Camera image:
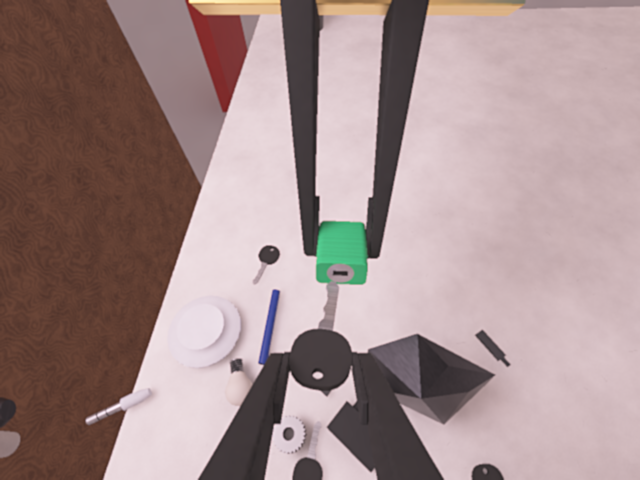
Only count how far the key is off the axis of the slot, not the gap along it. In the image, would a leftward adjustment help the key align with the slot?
No
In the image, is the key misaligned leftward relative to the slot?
Yes
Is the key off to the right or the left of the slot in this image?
The left
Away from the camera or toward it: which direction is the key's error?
Away from the camera.
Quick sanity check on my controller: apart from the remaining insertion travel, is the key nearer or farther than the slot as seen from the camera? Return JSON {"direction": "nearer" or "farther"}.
{"direction": "farther"}
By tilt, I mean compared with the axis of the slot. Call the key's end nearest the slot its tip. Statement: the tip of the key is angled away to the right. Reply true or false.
true
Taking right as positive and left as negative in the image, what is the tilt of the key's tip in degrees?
5°
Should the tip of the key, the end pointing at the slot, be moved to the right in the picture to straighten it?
No
